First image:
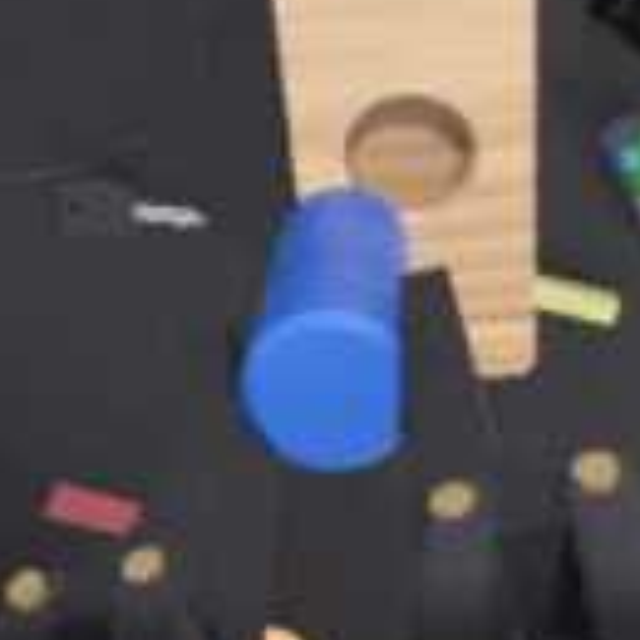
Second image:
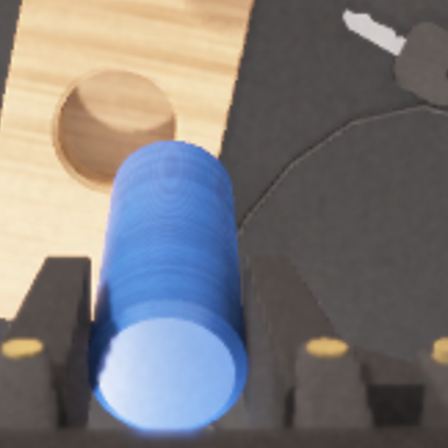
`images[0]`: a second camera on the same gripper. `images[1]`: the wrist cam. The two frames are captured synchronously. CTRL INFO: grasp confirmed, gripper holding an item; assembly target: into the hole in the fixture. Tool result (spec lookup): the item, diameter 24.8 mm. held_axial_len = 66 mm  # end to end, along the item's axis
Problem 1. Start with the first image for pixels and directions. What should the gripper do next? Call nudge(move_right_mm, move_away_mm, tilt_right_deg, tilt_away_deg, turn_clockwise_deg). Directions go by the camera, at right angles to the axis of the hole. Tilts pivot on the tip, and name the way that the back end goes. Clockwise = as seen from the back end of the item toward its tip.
nudge(13.8, 3.2, 1, 13, 0)
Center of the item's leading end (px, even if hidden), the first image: [345, 246]
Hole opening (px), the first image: [407, 159]
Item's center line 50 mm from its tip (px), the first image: [334, 351]
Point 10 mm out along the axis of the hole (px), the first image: [409, 179]
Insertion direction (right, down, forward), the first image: [0.00, -0.62, 0.79]
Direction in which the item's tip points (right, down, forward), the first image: [0.03, -0.43, 0.90]
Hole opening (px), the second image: [117, 130]
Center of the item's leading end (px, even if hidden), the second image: [172, 192]
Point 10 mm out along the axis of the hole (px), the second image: [115, 137]
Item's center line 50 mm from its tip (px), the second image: [168, 319]
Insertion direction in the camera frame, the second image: [0.00, -0.32, 0.95]
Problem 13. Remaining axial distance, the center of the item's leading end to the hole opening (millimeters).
Hard to tell at this size: probably 34 to 60 mm. A closer look would help.
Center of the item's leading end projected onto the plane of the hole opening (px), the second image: [168, 155]
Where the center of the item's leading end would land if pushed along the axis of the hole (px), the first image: [345, 149]
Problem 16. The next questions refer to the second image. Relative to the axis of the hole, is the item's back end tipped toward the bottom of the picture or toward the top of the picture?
Down
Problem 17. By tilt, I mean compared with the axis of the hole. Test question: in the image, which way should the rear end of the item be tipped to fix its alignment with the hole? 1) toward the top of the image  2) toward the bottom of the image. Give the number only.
1
